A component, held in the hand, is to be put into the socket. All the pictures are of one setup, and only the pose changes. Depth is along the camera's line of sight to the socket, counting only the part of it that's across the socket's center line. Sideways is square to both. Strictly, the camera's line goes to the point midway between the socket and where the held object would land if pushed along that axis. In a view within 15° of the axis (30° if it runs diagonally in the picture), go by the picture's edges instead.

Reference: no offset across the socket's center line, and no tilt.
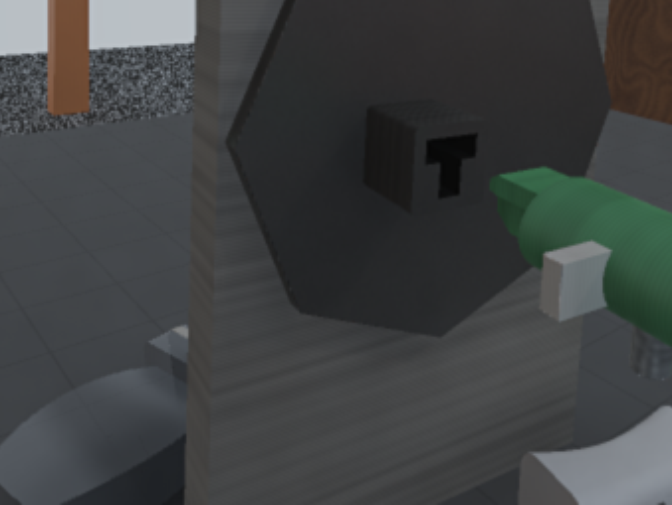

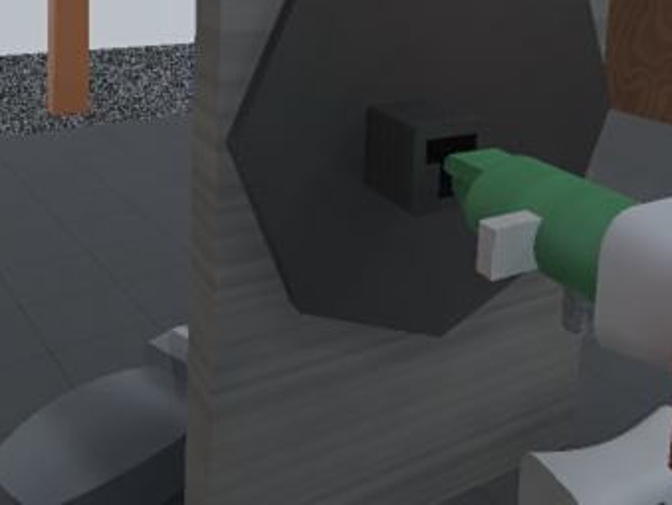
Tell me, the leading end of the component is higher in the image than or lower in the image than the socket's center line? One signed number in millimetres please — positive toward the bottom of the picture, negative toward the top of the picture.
0.3

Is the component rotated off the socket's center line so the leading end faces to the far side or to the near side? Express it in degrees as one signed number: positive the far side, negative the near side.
0.0

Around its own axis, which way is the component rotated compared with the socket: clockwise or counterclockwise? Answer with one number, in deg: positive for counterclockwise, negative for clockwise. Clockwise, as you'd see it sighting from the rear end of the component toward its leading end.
0.0

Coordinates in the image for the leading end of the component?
[456, 171]

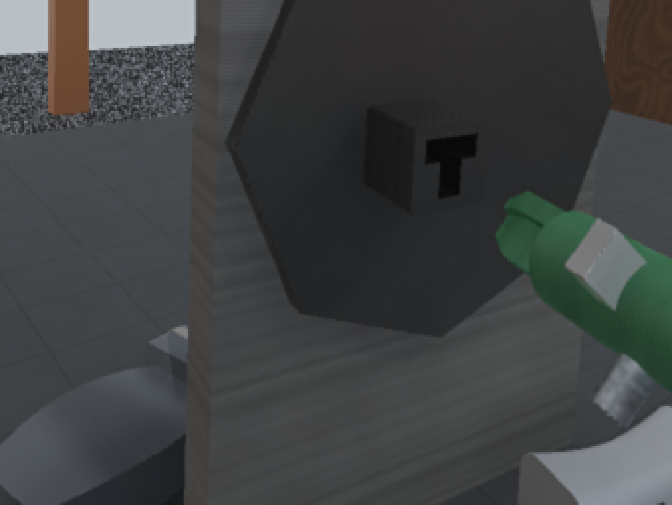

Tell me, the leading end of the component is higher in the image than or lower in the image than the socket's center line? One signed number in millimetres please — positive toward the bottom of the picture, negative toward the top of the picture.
3.1

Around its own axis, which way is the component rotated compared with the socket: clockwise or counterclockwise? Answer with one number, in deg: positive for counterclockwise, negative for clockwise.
-42.0

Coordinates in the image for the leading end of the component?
[508, 222]

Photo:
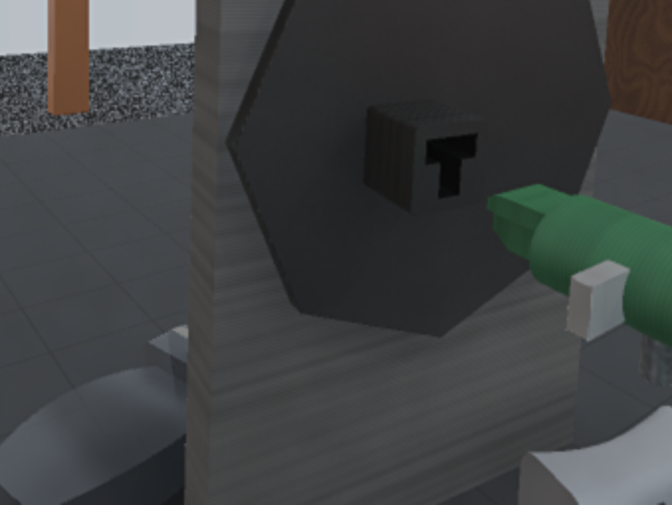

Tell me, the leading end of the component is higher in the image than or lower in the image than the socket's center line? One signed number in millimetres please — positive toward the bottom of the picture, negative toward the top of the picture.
2.4

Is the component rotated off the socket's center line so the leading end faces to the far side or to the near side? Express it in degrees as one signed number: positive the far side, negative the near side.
-7.6

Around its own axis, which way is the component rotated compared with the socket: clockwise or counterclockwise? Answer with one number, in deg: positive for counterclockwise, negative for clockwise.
0.0

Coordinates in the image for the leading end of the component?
[497, 210]

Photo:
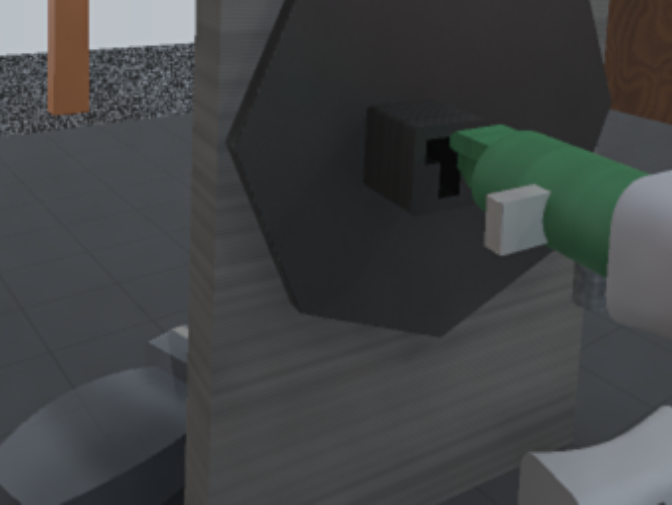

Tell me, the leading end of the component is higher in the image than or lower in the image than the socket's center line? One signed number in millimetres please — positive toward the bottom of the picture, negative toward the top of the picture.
-3.0

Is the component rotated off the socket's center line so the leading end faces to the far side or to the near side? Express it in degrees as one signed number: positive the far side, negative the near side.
0.0

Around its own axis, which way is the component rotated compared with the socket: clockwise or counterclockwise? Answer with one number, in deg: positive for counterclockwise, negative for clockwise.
1.2

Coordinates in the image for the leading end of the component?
[462, 149]

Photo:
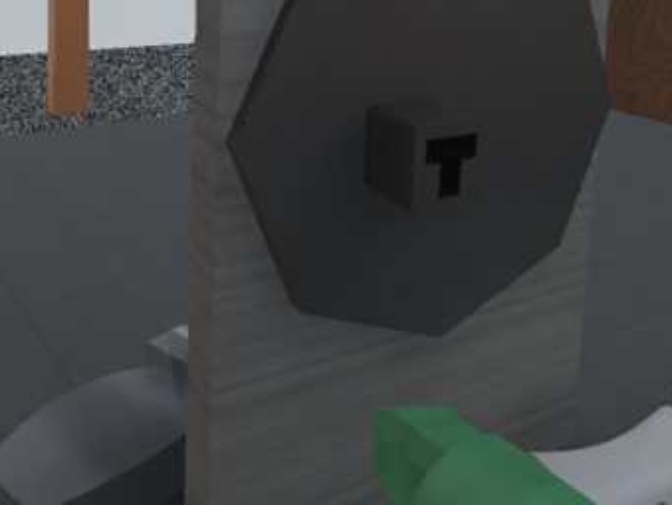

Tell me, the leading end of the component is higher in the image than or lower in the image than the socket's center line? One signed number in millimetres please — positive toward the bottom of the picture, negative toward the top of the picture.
29.9

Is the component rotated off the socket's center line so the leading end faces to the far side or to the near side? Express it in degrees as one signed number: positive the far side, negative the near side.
-7.3

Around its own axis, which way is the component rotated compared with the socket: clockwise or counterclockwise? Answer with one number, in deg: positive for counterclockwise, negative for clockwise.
-19.8

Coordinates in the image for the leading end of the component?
[384, 430]

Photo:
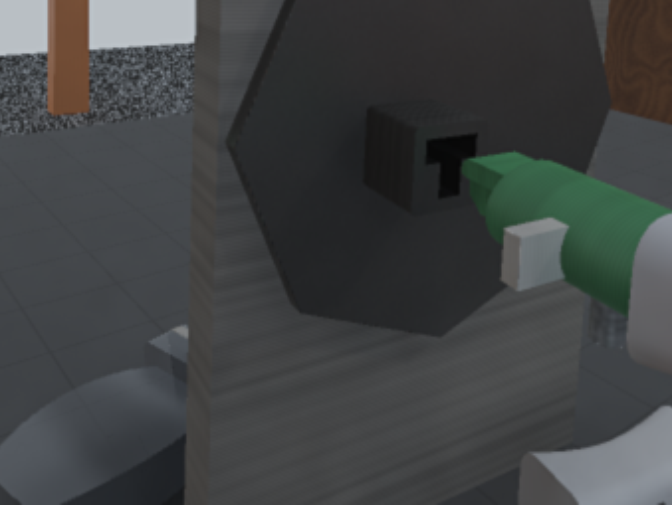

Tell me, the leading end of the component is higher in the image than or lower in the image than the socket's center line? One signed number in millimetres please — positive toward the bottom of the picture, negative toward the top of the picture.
-0.3

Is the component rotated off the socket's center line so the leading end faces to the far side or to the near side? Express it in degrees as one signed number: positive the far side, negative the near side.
-0.1

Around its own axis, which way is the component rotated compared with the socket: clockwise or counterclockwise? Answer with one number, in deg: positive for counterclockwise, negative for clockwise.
0.0

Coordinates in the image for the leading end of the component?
[474, 176]

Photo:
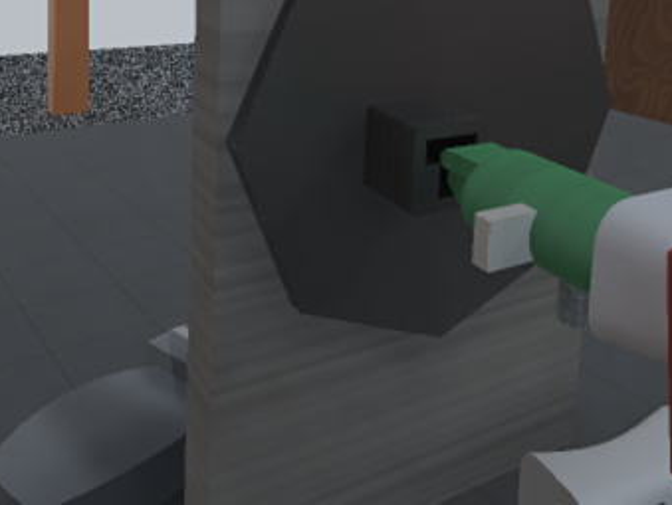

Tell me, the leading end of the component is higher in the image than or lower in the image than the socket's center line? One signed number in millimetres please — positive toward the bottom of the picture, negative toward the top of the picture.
-0.2

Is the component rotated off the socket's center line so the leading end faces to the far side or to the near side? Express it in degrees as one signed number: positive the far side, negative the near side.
-0.1

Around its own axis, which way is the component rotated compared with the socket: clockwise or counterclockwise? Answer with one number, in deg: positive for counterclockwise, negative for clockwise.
0.0

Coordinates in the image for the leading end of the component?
[453, 166]
